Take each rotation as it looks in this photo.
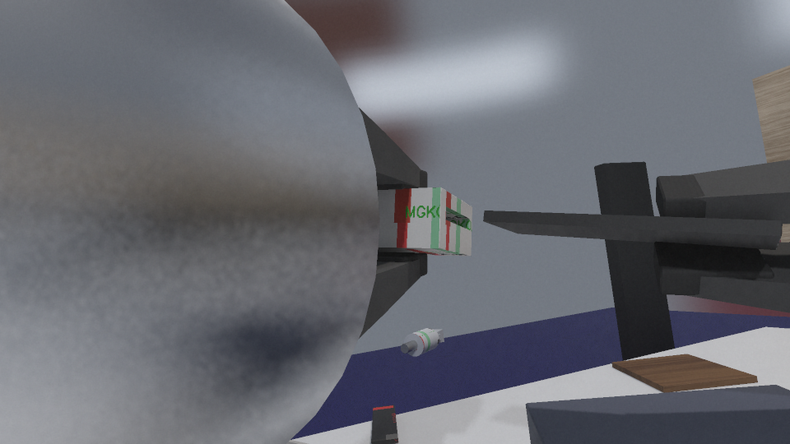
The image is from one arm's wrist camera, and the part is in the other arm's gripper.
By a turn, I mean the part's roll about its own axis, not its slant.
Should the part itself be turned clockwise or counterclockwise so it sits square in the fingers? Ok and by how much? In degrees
31 deg counterclockwise
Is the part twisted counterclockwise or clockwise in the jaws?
clockwise
